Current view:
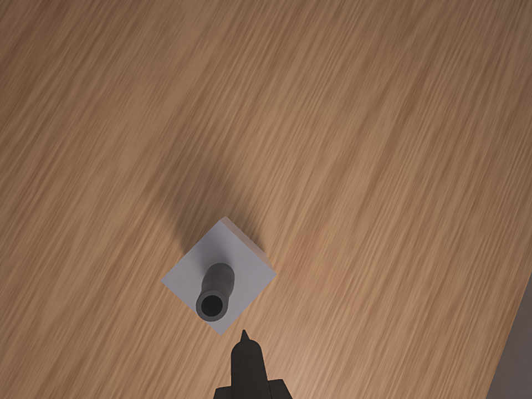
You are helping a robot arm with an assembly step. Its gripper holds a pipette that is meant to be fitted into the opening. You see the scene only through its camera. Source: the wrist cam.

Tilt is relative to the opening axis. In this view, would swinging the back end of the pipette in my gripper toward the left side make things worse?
No
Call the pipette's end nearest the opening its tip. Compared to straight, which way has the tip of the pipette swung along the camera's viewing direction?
Toward the camera
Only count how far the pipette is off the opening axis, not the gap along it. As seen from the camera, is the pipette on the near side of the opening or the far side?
far
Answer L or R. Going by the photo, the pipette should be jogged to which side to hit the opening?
L
